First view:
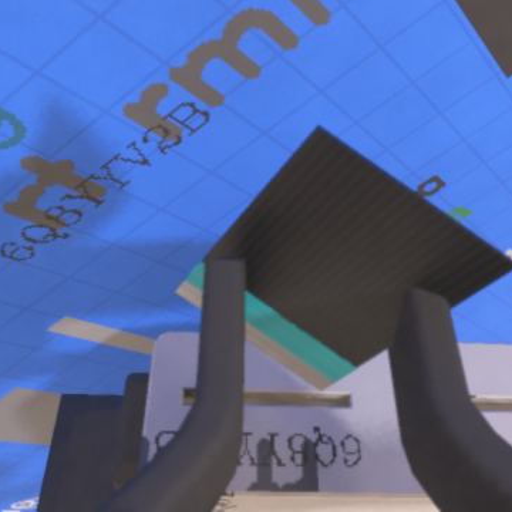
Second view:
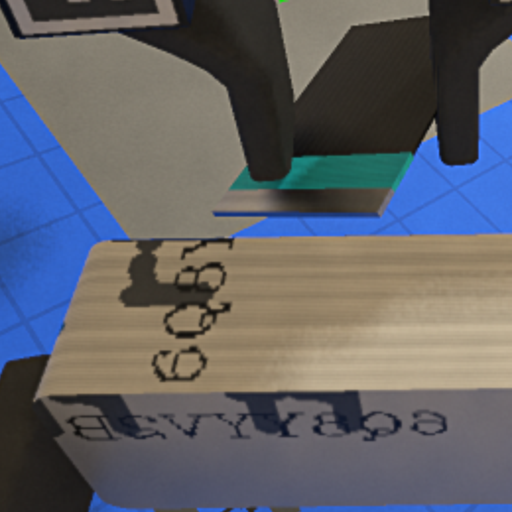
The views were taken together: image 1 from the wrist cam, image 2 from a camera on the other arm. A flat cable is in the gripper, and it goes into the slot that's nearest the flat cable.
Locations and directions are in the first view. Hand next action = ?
Tilt the flat cable's rear end 20 degrees left and 6 degrees to the near side, pivoting on its leading end. Turn it 23 degrees counterclockwise, as seen from its rear end. Shift the flat cable 5.2 mm right and 2.1 mm to the near side. Then push it straight in.
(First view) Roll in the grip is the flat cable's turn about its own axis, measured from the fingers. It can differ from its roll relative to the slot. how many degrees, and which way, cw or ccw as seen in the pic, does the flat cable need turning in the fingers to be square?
23° ccw
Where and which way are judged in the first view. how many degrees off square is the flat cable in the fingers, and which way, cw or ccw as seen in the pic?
23° cw
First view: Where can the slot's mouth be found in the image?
(267, 398)
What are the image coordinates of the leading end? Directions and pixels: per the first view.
(249, 339)
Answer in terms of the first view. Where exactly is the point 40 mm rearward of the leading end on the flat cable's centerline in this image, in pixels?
(407, 205)
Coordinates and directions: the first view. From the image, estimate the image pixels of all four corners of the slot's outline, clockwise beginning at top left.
(183, 389), (349, 393), (351, 407), (182, 403)
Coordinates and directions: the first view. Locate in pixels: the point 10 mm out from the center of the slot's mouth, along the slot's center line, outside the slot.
(274, 376)
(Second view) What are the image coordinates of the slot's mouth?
(308, 311)
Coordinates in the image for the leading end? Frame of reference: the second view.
(290, 214)
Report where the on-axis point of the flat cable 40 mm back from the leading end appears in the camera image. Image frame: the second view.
(415, 25)
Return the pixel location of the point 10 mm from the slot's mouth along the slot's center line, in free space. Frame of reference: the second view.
(318, 235)
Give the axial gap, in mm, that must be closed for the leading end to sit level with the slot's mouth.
15.7 mm
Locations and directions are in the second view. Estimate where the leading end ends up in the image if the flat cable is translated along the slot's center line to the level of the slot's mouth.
(271, 328)
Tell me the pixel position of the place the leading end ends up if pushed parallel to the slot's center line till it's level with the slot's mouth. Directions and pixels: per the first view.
(241, 376)
